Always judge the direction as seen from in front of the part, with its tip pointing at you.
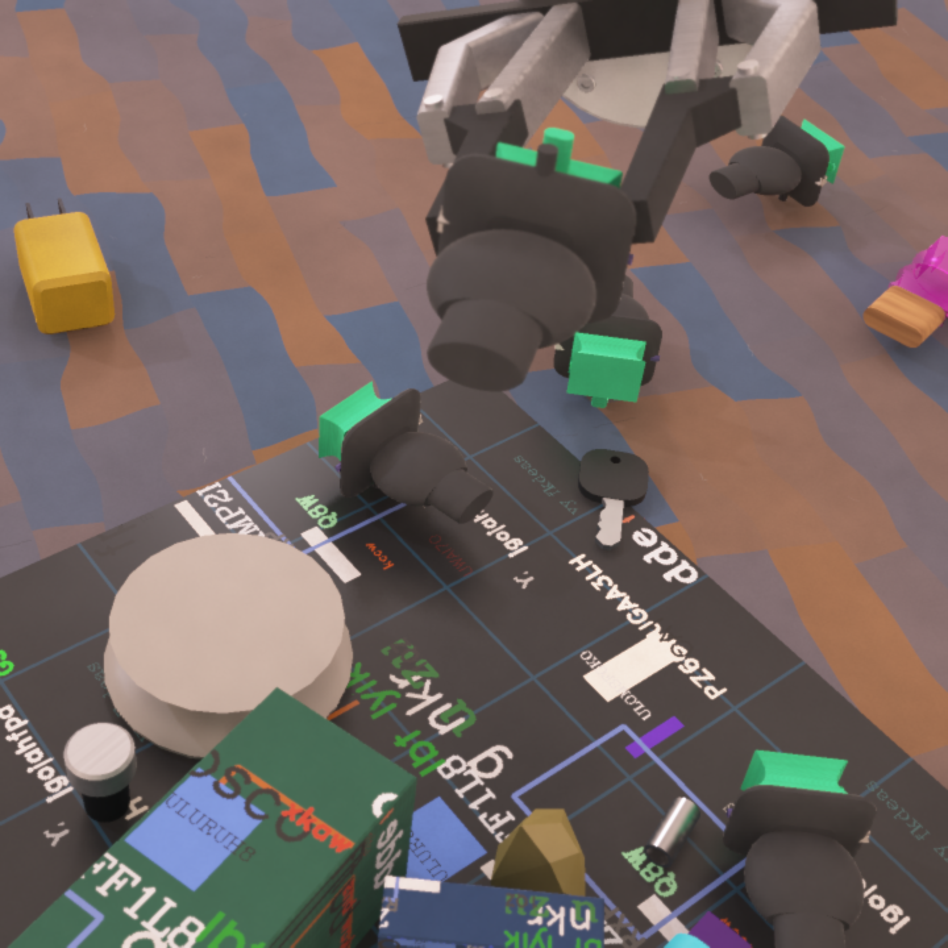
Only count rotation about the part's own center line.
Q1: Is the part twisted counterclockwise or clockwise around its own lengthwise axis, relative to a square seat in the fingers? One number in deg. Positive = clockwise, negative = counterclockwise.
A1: +20

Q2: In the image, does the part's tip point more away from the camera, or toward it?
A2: Toward
